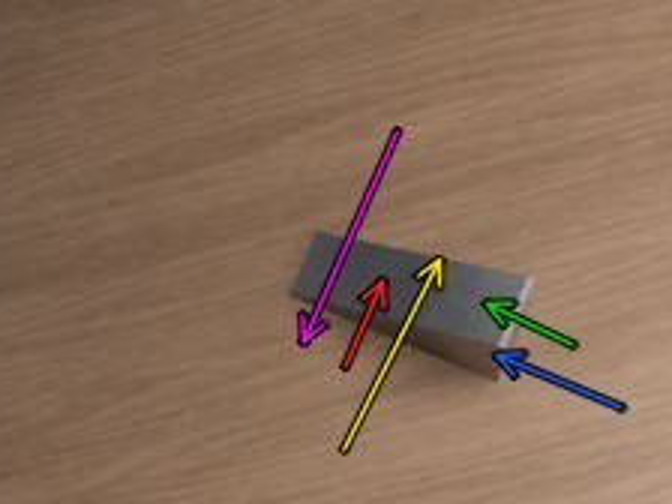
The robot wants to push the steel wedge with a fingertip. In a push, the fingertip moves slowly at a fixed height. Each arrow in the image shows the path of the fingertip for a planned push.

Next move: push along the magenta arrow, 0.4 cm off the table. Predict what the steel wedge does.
It slides, and turns counterclockwise by about 45° (seen from above).

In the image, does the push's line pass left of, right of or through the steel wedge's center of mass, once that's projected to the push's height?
Left of it

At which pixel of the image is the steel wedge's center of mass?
(437, 307)

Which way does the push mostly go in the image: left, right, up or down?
down

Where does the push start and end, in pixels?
From (397, 131) to (304, 341)
